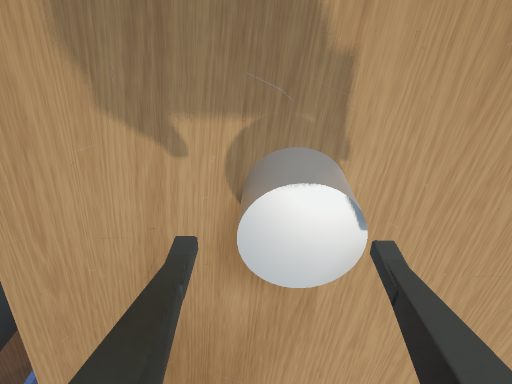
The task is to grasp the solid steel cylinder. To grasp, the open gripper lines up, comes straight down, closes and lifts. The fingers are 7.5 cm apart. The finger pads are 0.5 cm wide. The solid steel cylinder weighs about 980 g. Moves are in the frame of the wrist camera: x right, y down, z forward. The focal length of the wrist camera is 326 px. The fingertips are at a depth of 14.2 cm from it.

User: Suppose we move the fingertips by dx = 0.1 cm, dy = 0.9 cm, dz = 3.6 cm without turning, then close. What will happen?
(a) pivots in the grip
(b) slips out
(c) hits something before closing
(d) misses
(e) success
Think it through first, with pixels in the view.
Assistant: Open fingertips: (212, 249) and (349, 252)
Their height above the table: 2.6 cm
Way in: clear.
The fingers overlap it by 1.6 cm from their tips.
They meet a corner or a slope.
That's too steep for friction to hold.
Answer: b

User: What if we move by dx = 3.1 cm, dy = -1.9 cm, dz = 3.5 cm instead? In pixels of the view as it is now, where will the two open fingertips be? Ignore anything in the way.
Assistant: (265, 199) and (404, 201)

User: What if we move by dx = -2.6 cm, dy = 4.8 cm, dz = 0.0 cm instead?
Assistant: (139, 352) and (311, 357)
